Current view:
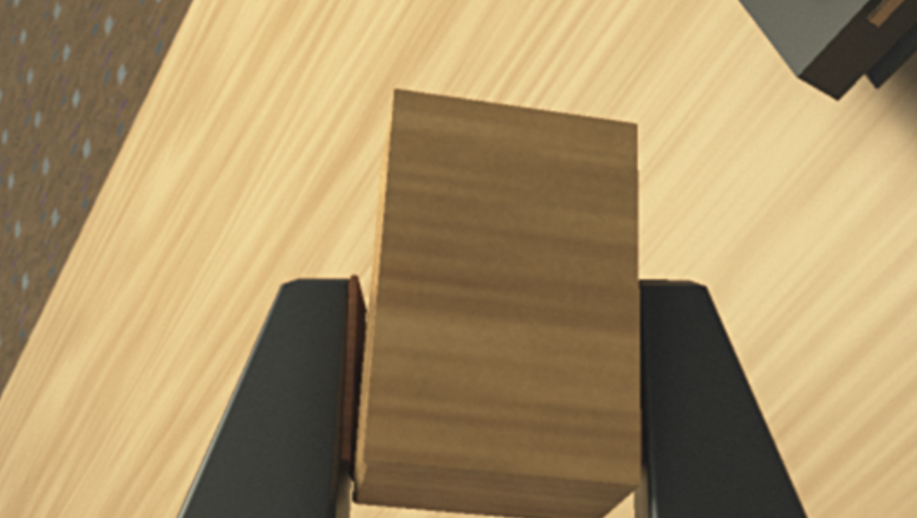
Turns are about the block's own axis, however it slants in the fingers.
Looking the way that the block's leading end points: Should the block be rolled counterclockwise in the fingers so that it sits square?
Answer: yes

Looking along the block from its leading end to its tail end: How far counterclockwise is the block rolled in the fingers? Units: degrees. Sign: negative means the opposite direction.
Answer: 11

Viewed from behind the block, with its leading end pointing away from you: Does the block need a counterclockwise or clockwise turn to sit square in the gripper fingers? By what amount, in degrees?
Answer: counterclockwise, 11°

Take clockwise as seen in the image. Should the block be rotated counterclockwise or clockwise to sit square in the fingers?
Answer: counterclockwise
